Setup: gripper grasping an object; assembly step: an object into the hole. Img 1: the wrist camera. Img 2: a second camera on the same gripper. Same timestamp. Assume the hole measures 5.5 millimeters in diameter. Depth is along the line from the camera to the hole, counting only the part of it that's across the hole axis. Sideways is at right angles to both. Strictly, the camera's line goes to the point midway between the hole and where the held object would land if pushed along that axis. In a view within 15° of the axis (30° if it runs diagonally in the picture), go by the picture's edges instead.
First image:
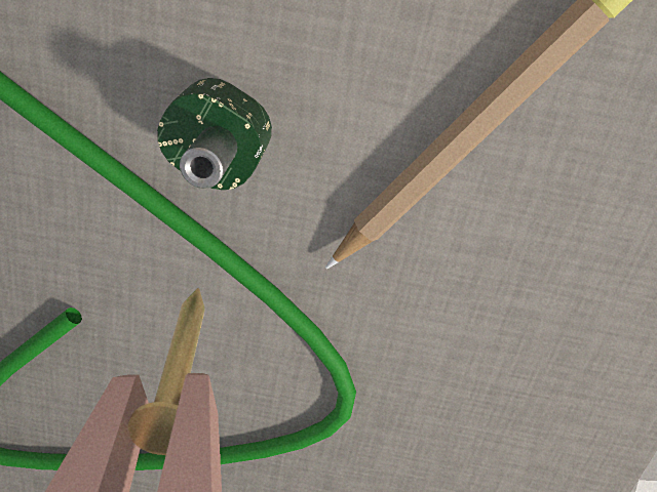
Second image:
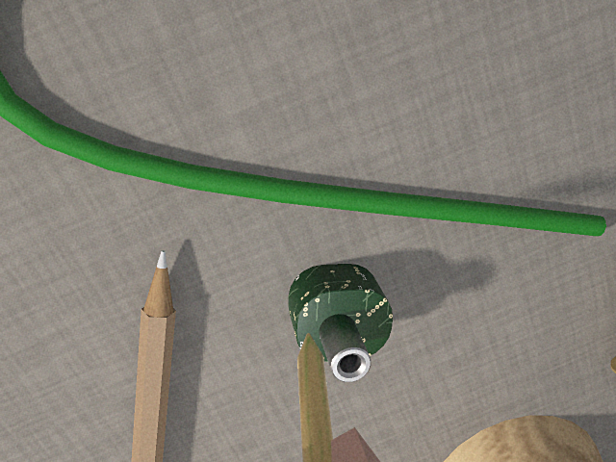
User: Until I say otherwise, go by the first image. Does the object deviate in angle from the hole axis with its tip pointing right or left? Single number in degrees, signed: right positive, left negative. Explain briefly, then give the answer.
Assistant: Tip at [197, 289]
30 mm back along its center line: [175, 375]
If it were straight, that would be at [154, 375]
The difference has a component of 18.3 px right
At about 5.3 px/mm, that's 18.3 / 5.3 = 3.5 mm
Its tail end leans asin(3.5 / 30) = 7° that way, so its tip points left
Answer: -7

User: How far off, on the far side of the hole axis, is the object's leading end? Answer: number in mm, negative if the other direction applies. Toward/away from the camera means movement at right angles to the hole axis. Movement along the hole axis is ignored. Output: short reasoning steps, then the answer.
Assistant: The first image: tip at [197, 289], hole at [200, 169]
The second image: tip at [308, 334], hole at [351, 365]
Let g be the gap along the axis, d the offset away from the first image's camera, and s the offset to the right in the first image
s ≈ 13.5 mm
In the first image it looks 23.1 mm out along the axis: 0.46 g + 0.88 d - 0.09 s = 23.1
In the second image it looks -9.0 mm out along the axis: 0.62 g - 0.73 d - 0.27 s = -9.0
Solving: g = 14.8 mm, d = 19.9 mm
Answer: 19.9

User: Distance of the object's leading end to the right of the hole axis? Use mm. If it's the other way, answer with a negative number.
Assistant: 13.5
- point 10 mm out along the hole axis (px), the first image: [188, 186]
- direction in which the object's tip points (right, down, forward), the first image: [-0.04, -0.49, 0.87]
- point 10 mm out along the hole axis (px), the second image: [361, 391]
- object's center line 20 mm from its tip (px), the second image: [314, 404]
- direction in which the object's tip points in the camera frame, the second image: [-0.05, -0.46, 0.89]
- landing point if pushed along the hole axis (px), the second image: [297, 299]
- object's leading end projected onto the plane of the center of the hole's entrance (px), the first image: [214, 257]

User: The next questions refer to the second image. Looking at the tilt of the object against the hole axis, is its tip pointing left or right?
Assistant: right

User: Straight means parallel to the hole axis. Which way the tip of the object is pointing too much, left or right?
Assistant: It points too much to the right.
